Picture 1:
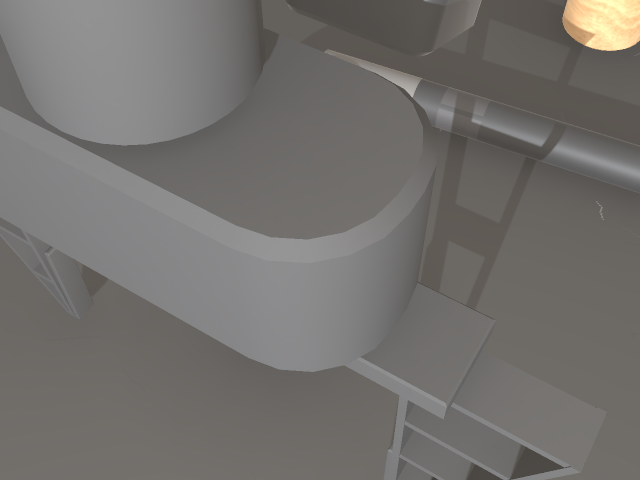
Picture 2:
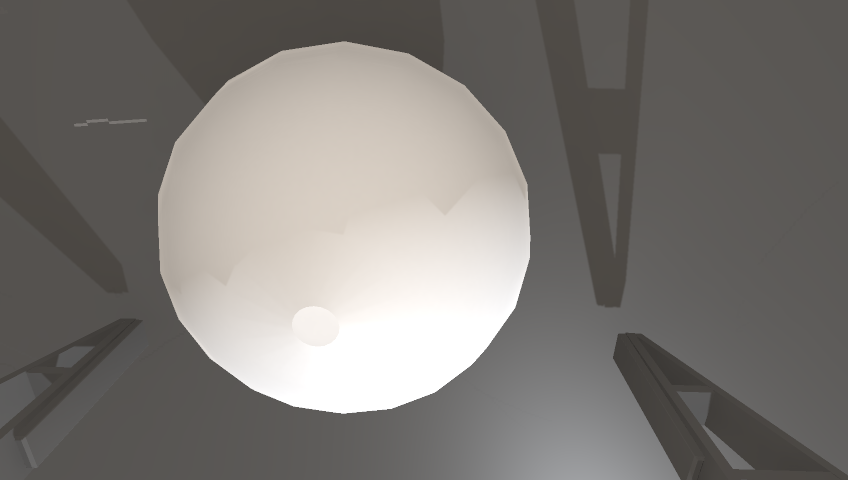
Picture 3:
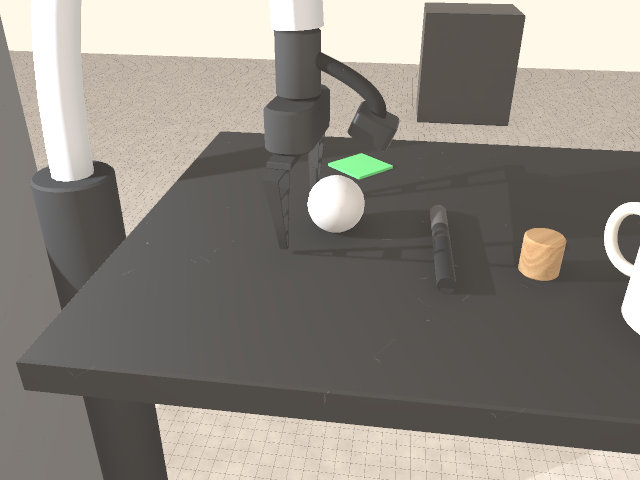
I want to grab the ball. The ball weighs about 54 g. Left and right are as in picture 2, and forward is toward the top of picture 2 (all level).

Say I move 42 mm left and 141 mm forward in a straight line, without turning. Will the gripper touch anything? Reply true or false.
true
